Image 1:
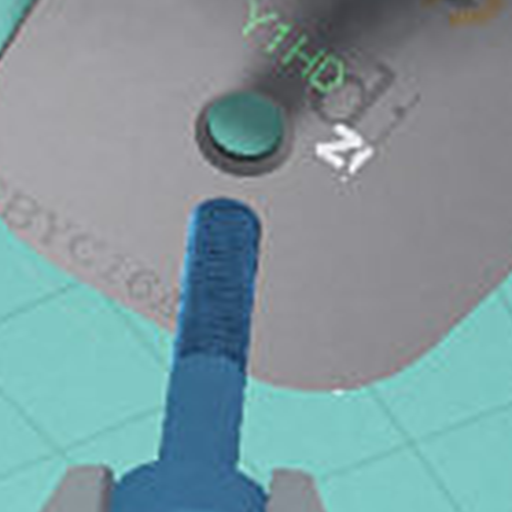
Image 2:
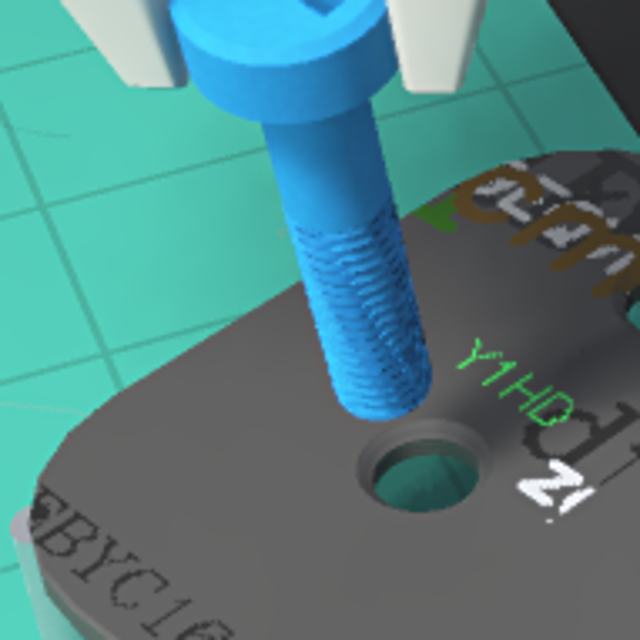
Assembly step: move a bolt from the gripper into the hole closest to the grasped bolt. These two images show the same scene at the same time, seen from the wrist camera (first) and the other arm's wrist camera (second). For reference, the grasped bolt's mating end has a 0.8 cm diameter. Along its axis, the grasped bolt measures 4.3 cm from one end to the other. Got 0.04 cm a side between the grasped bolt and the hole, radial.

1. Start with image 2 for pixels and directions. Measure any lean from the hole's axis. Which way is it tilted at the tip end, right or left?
right

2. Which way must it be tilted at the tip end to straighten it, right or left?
left

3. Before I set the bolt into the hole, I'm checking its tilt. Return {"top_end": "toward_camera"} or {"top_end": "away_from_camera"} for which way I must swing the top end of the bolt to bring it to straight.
{"top_end": "away_from_camera"}

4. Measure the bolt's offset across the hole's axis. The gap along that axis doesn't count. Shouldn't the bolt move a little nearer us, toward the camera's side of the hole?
No

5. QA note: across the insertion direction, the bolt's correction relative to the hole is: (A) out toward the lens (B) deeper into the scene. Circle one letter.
B

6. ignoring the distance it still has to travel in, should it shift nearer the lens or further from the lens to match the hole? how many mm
further from the lens, 3.0 mm

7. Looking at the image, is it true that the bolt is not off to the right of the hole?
Yes
